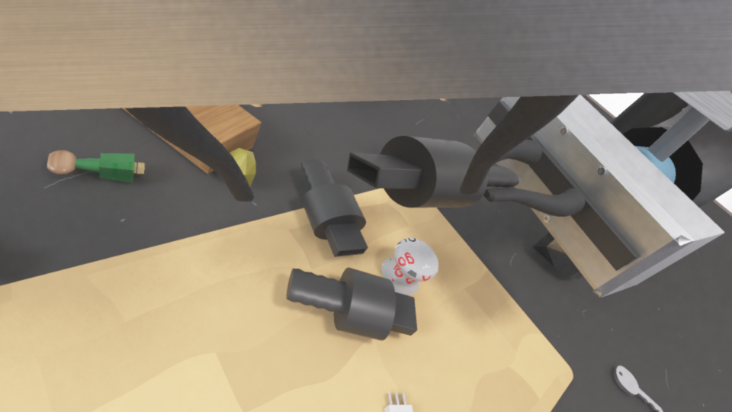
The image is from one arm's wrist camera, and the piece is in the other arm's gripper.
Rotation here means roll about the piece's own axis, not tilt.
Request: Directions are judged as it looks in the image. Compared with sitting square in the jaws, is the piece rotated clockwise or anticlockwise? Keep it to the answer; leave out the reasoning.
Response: anticlockwise
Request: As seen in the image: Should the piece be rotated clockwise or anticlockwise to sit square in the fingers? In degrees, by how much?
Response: clockwise, 30.4 degrees
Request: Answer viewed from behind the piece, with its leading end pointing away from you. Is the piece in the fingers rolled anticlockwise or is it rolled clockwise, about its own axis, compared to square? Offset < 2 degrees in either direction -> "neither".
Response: clockwise
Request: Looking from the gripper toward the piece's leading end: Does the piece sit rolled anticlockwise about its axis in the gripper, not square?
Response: no
